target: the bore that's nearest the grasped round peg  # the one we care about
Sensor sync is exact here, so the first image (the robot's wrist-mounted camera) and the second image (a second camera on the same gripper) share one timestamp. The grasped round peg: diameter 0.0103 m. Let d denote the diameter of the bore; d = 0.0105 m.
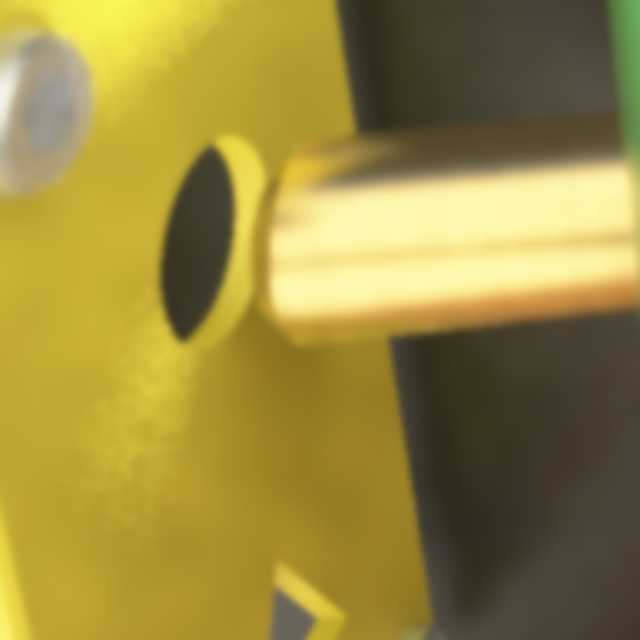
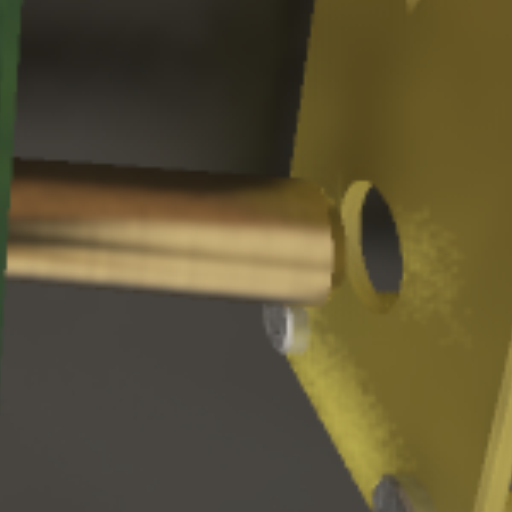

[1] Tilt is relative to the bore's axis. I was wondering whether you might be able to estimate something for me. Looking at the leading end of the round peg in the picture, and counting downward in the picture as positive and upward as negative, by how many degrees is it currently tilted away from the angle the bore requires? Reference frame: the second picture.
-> +3.4°
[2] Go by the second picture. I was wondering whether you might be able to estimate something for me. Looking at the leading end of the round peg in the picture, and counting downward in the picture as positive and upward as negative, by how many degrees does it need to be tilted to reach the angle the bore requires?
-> -3.4°
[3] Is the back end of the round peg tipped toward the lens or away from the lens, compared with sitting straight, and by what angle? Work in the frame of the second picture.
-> Away from the lens, 5.5°
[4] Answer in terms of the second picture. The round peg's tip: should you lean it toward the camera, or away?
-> away
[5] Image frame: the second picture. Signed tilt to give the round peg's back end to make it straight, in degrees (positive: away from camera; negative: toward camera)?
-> -5.5°
